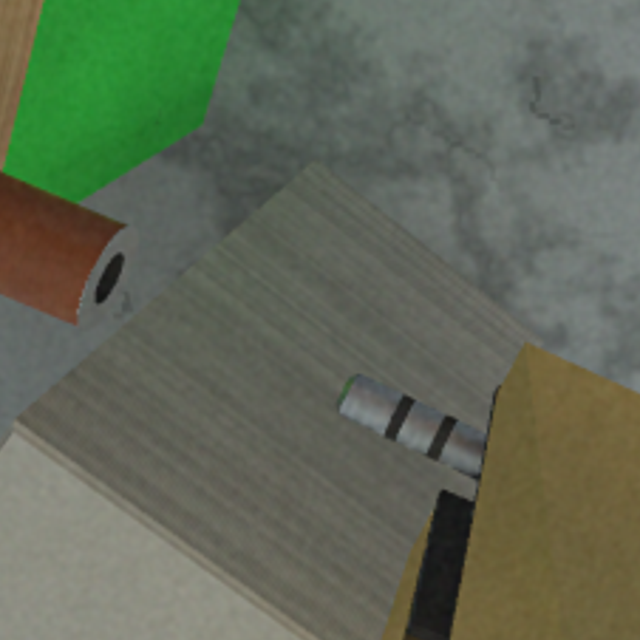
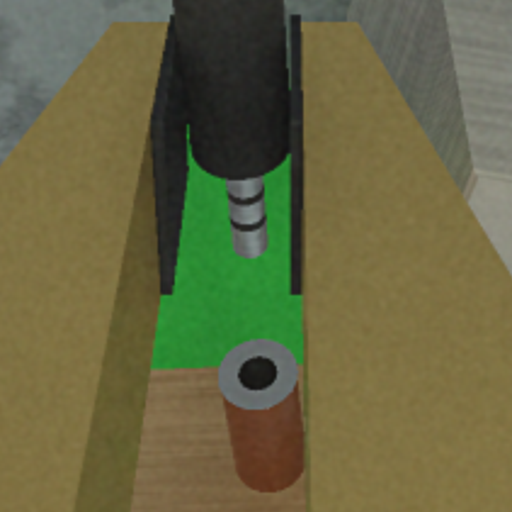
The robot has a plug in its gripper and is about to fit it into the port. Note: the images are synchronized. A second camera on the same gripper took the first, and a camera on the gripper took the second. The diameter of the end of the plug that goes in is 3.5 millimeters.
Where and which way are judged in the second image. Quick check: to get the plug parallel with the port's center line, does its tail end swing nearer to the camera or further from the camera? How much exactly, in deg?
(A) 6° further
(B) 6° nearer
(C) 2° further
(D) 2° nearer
C
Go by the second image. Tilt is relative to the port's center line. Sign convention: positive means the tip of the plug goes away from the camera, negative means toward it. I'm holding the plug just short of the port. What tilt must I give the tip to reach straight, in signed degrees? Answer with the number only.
-2
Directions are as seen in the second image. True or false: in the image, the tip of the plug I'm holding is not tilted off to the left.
False
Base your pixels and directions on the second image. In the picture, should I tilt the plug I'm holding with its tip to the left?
No
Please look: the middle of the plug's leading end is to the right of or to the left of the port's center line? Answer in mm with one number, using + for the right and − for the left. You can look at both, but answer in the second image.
1.1
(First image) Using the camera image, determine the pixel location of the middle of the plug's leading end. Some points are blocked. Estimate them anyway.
(343, 391)
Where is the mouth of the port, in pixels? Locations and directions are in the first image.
(108, 278)
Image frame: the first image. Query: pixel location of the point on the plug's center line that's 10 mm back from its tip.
(463, 448)
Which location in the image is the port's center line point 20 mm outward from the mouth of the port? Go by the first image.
(358, 383)
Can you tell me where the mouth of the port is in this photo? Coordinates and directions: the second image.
(257, 373)
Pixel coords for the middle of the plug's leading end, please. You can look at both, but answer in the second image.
(250, 247)
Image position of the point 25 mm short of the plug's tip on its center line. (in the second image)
(232, 48)
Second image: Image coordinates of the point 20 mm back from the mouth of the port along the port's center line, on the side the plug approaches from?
(238, 242)
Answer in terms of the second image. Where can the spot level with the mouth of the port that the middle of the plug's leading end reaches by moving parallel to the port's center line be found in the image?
(268, 372)
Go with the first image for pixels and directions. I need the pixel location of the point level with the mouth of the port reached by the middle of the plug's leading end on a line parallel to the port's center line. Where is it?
(105, 290)
